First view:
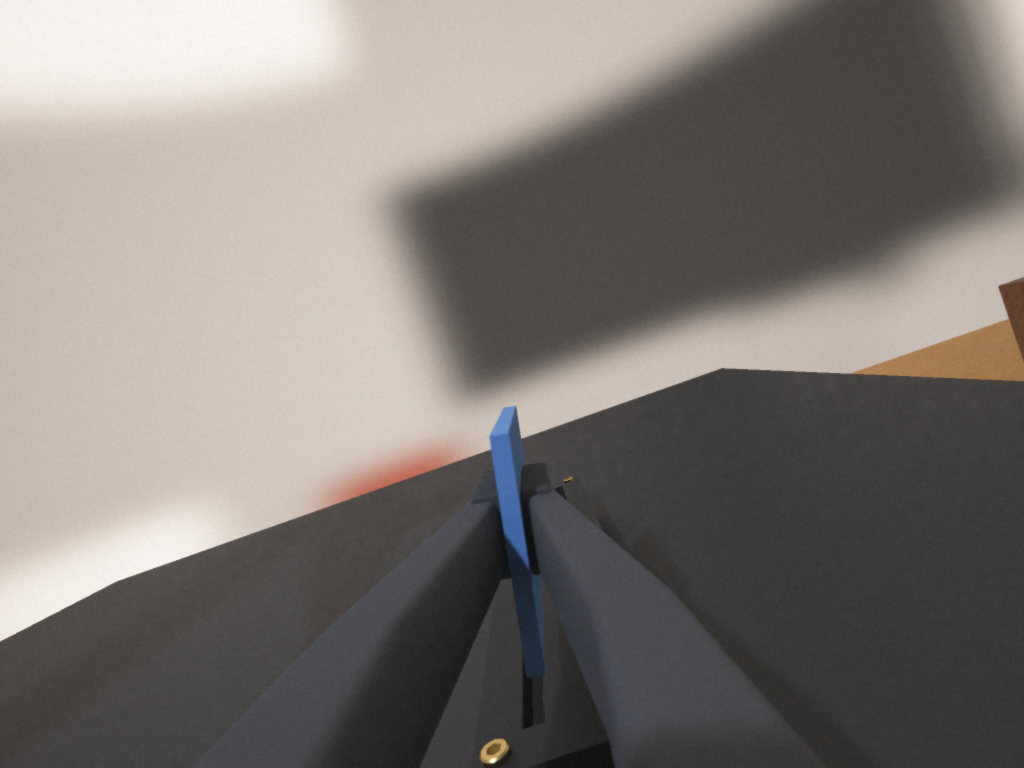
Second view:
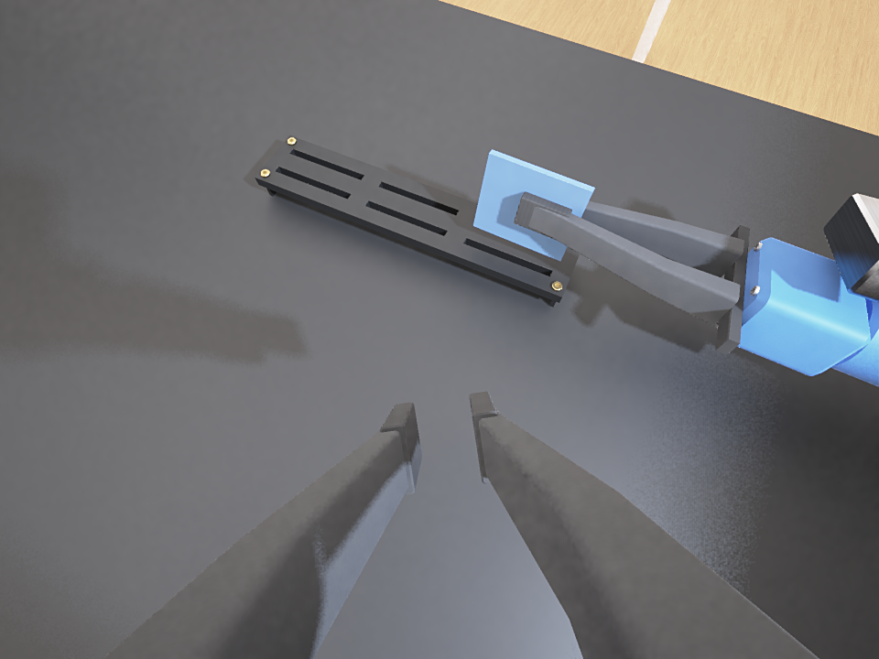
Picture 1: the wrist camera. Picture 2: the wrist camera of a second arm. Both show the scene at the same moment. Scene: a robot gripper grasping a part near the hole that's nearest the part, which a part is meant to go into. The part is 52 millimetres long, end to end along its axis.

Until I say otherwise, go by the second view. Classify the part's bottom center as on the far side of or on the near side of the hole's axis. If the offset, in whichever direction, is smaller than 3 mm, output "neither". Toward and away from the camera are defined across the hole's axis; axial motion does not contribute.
far side

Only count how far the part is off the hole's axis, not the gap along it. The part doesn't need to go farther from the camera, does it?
No, it doesn't.

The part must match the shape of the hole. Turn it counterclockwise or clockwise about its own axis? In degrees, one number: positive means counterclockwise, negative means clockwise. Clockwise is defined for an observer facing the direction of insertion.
1

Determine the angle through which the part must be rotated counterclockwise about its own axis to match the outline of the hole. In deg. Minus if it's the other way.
1

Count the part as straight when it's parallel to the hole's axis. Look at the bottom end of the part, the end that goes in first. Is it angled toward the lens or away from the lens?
toward

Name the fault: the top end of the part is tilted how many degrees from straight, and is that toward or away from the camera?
11 degrees away from the camera

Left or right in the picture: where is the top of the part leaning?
Right

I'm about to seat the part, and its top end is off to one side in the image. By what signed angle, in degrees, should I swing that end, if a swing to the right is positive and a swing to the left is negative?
-3°

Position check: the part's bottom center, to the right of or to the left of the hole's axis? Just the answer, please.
right
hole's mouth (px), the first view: (531, 653)
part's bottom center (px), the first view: (535, 611)
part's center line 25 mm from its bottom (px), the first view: (521, 519)
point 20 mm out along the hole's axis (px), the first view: (506, 583)
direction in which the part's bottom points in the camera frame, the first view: [0.15, 0.99, 0.05]
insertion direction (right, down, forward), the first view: [0.34, 0.94, 0.02]
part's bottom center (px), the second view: (517, 241)
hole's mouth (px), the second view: (507, 256)
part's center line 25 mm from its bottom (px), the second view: (527, 209)
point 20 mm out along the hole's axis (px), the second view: (511, 237)
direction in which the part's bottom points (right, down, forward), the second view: [-0.10, 0.57, 0.82]
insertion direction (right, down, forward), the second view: [0.00, 0.42, 0.91]
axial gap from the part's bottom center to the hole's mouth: 11 mm
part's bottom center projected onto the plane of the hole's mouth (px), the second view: (514, 252)
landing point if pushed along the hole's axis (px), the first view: (549, 652)

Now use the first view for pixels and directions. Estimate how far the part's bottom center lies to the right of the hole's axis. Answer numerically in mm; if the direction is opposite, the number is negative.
5

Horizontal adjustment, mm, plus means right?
-5 mm
